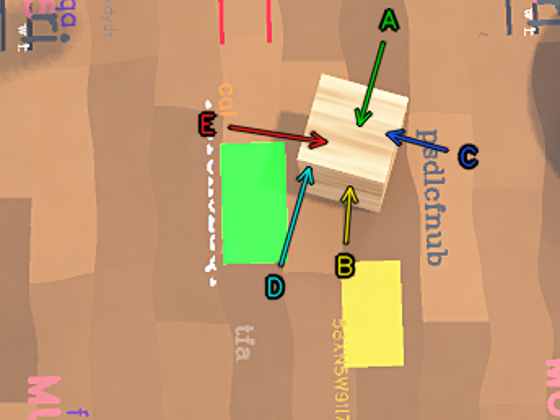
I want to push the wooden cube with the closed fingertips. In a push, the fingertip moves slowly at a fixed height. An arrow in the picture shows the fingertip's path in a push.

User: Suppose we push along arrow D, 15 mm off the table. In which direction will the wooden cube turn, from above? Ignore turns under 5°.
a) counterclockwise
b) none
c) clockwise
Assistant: c
